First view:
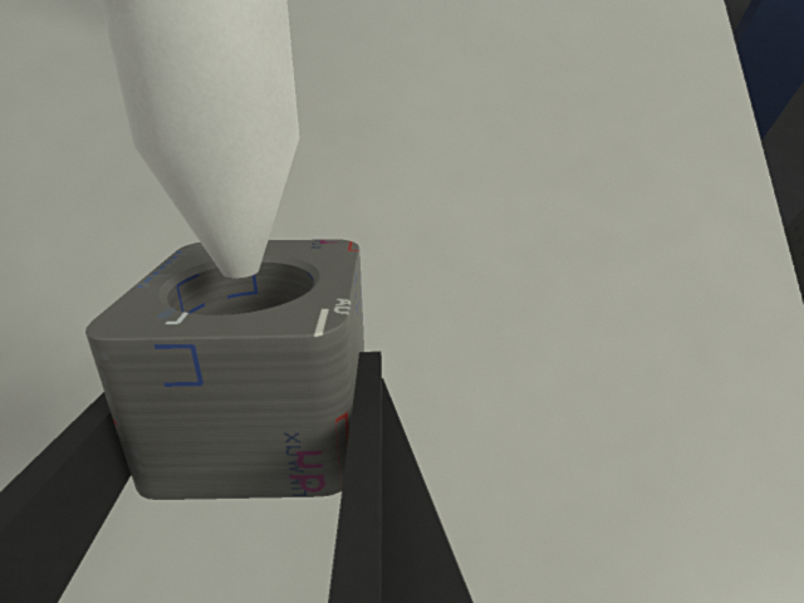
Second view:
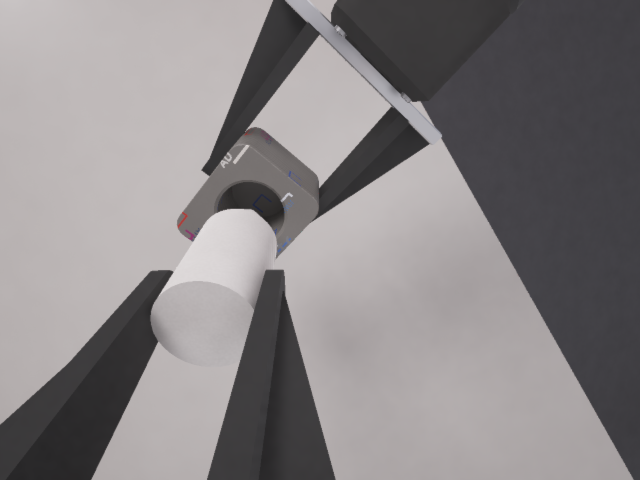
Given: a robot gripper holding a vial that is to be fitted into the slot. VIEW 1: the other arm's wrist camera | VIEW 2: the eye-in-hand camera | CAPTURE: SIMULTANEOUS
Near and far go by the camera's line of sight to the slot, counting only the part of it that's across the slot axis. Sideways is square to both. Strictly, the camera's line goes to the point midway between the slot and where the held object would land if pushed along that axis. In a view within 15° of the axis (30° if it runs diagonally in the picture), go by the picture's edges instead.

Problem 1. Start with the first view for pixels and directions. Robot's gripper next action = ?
It's lined up and straight, so slide it straight in.
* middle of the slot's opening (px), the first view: (242, 281)
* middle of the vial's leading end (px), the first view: (240, 271)
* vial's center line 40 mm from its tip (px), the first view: (206, 50)
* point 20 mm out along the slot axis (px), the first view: (226, 182)
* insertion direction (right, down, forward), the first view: [0.01, 0.90, 0.43]
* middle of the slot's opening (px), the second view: (250, 215)
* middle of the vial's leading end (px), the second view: (249, 217)
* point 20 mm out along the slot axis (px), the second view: (242, 235)
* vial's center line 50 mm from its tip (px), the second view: (224, 281)
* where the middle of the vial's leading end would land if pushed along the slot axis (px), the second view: (250, 215)
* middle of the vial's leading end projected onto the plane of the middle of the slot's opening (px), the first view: (242, 280)
